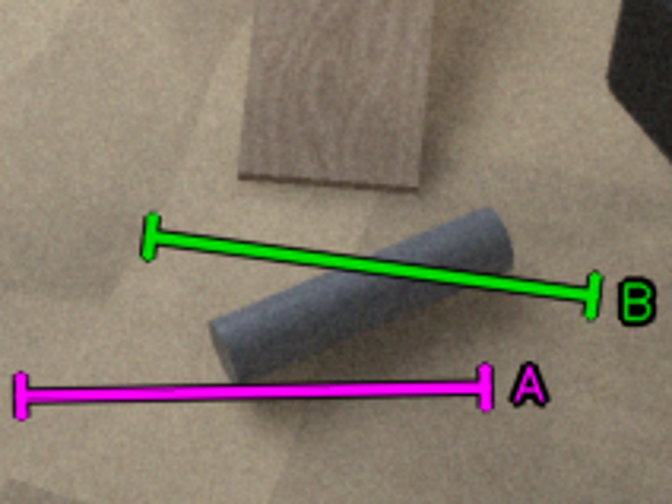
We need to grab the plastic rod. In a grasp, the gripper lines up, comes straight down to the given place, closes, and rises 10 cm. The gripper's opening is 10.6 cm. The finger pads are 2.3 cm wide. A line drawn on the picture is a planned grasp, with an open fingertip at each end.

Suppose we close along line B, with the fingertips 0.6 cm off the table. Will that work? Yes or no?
Yes
